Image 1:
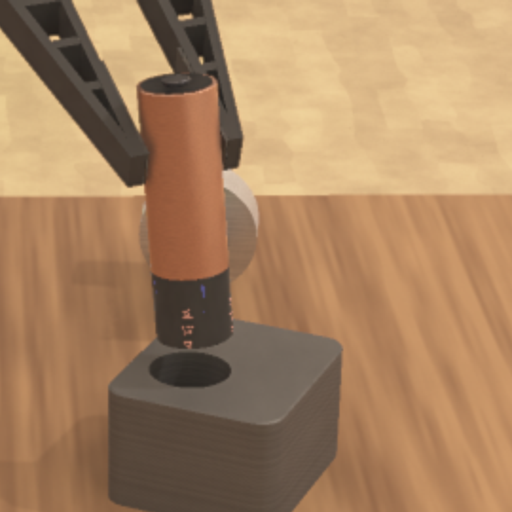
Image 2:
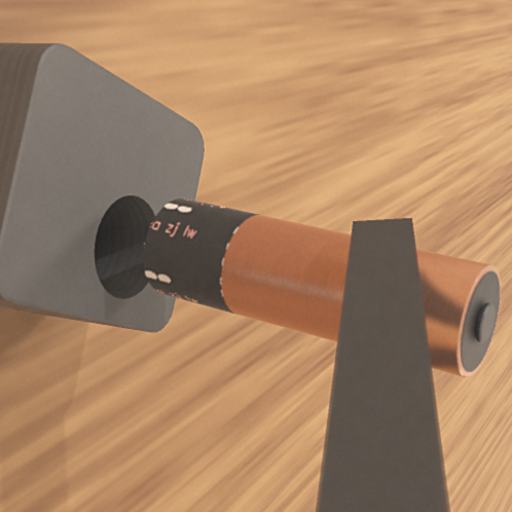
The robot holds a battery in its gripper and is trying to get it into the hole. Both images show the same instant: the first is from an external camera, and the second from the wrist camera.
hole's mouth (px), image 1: [190, 369]
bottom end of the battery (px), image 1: [194, 335]
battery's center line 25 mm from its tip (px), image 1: [188, 247]
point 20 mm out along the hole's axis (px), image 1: [191, 302]
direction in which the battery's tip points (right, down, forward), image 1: [0.06, 0.89, 0.45]
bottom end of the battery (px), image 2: [174, 246]
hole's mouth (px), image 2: [128, 247]
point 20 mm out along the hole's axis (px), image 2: [206, 256]
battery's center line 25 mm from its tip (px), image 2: [272, 270]
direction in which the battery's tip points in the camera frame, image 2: [-0.88, -0.21, 0.43]
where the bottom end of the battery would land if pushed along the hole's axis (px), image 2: [132, 241]
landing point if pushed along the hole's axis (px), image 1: [193, 371]
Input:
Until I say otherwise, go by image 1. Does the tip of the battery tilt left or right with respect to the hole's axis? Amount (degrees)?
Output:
right, 5°
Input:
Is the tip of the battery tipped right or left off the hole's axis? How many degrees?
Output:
right, 5°
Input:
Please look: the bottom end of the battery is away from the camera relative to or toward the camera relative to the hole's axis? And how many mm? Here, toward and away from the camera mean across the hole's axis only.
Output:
toward, 1 mm
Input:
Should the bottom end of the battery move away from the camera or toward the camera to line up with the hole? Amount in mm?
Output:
away, 1 mm
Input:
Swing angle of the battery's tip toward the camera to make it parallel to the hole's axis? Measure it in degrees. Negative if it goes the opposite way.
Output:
-3
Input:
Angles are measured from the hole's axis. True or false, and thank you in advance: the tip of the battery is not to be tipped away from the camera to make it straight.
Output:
False
